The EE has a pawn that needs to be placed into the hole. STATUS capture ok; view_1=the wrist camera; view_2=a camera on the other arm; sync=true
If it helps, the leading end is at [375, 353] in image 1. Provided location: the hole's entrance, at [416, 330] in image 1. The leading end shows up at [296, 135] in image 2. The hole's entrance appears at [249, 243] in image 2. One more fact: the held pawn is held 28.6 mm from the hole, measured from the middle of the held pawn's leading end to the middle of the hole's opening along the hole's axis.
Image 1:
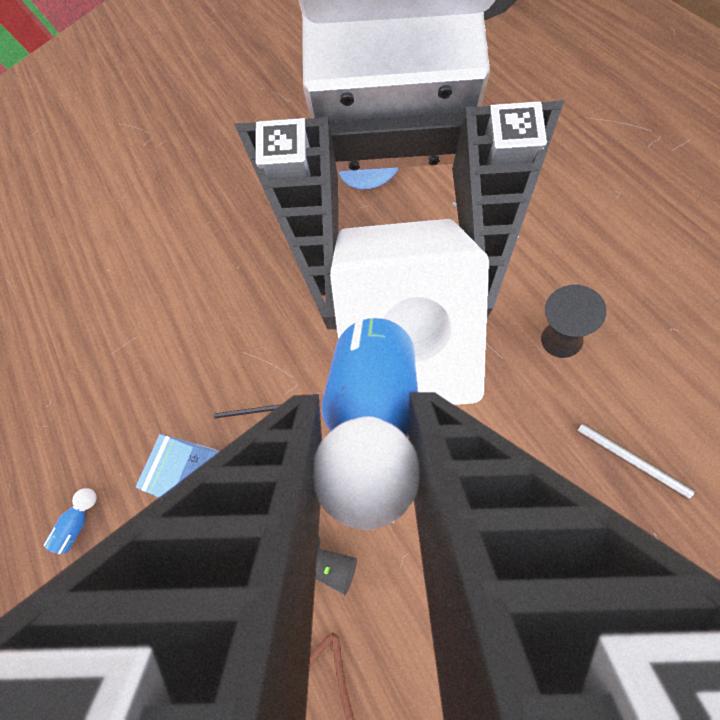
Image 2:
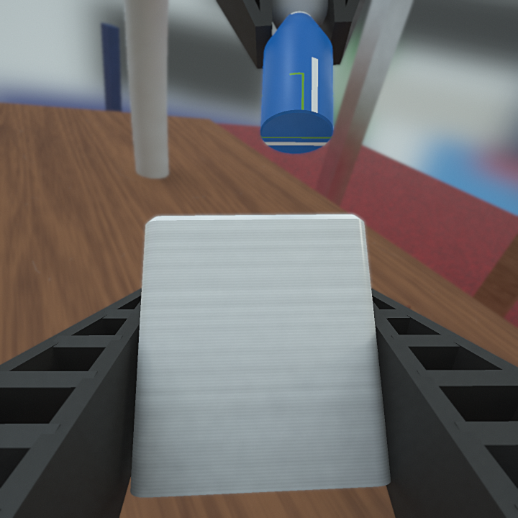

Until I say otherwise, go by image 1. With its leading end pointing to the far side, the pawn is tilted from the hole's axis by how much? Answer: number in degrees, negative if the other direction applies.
1

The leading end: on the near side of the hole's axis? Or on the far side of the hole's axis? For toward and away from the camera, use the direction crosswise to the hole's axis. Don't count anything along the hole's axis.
Near side
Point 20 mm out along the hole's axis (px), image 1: [424, 359]
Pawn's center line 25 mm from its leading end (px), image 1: [370, 407]
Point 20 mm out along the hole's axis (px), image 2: [248, 177]
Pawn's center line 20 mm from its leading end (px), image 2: [297, 73]
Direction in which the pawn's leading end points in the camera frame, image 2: [-0.04, 0.97, -0.23]
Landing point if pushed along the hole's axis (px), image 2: [302, 234]
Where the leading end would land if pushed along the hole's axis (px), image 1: [371, 312]

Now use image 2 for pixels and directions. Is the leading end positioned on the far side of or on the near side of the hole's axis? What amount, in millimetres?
Near side, 6.1 mm

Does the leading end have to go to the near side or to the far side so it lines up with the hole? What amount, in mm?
Far side, 6.1 mm

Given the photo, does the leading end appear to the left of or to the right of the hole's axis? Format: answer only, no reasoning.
Right
